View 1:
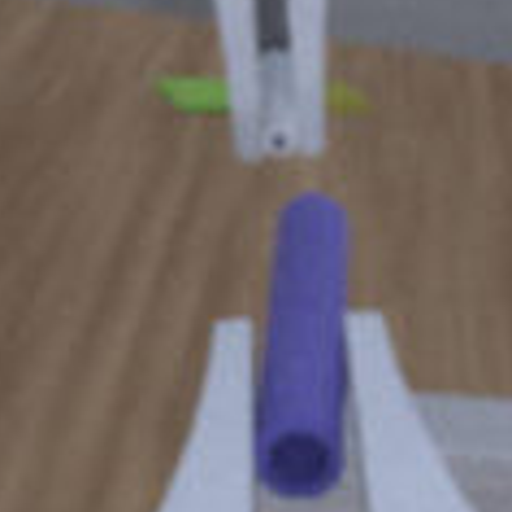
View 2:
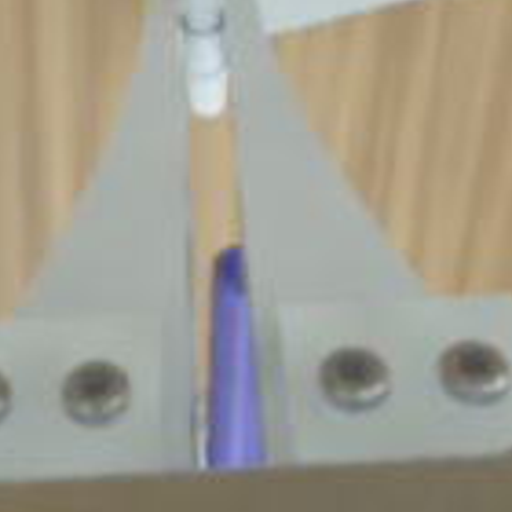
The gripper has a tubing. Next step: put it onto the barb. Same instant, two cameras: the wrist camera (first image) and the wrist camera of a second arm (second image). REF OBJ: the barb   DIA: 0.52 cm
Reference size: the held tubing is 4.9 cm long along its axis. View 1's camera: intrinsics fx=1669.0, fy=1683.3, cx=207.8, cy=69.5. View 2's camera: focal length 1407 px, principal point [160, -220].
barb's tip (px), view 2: [207, 103]
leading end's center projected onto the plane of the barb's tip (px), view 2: [236, 114]
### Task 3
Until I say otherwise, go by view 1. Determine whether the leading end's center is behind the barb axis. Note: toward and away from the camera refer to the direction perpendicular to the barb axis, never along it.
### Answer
no
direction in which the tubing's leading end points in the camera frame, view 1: [0.09, -0.34, 0.94]
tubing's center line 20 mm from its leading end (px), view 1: [307, 305]
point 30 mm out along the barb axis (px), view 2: [217, 259]
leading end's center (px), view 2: [243, 267]
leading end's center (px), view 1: [312, 225]
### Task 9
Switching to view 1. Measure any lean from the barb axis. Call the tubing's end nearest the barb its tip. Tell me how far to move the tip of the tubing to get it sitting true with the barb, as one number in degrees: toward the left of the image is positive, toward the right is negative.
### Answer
4°
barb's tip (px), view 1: [279, 142]
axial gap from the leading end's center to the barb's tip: 2.93 cm
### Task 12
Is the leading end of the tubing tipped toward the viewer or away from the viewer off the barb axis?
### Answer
away
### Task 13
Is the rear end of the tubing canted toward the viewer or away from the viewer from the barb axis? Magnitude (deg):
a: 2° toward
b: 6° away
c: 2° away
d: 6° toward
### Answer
a
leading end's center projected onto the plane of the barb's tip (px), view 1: [304, 126]
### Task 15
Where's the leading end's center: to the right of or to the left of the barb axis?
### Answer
right
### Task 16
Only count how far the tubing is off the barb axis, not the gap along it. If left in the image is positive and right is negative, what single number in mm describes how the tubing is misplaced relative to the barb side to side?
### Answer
-3.4 mm
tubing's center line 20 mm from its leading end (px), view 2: [238, 362]
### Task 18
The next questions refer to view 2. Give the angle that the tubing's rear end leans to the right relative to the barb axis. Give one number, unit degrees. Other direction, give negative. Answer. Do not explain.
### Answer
-4
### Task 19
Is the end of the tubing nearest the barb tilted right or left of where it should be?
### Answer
right
